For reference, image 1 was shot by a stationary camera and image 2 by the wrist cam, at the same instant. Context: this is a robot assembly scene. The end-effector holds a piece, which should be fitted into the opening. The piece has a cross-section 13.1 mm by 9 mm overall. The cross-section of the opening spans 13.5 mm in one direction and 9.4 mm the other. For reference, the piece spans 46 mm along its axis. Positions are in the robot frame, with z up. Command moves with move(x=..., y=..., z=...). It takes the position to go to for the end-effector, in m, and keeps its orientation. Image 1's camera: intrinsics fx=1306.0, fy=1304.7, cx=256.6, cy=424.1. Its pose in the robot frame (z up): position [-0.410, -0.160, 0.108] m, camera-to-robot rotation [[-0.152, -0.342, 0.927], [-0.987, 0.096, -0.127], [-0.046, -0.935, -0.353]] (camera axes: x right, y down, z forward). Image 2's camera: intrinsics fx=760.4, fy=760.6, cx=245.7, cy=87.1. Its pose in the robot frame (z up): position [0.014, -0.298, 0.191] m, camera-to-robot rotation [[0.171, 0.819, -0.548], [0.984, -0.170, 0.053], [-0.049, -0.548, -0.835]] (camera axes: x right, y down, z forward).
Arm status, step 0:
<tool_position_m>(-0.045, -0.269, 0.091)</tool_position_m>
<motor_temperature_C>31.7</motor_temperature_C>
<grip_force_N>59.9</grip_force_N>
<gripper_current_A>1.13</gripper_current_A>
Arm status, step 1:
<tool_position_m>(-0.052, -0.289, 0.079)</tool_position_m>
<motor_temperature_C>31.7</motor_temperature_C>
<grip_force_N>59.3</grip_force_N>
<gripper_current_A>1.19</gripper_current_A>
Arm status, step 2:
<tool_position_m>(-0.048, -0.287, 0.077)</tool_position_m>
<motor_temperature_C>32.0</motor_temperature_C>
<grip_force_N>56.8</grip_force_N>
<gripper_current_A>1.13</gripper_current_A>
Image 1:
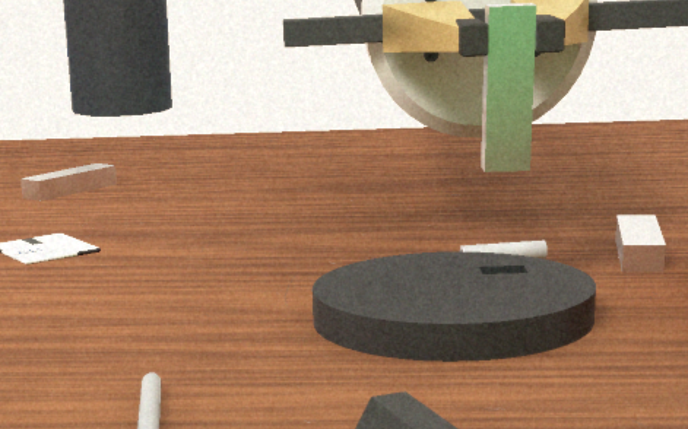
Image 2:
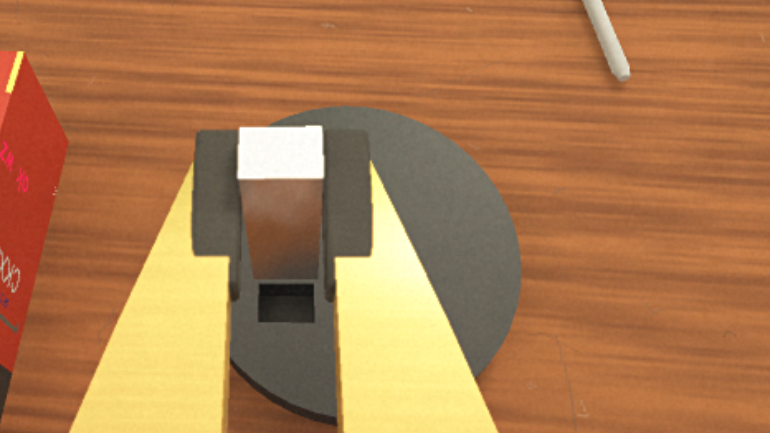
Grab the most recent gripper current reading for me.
1.13 A
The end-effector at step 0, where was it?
(-0.045, -0.269, 0.091)
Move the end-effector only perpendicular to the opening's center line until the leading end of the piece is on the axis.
move(x=-0.048, y=-0.287, z=0.077)
